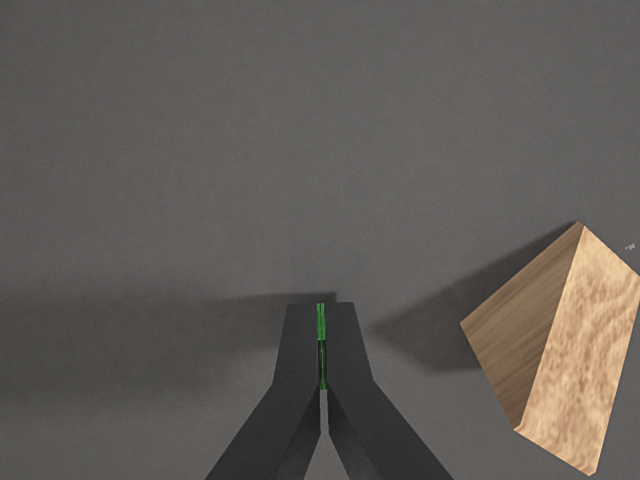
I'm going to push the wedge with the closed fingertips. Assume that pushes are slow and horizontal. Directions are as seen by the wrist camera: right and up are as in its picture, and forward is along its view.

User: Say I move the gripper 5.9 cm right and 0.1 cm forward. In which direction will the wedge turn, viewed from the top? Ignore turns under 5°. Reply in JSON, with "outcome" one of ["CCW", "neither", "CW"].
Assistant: {"outcome": "CCW"}
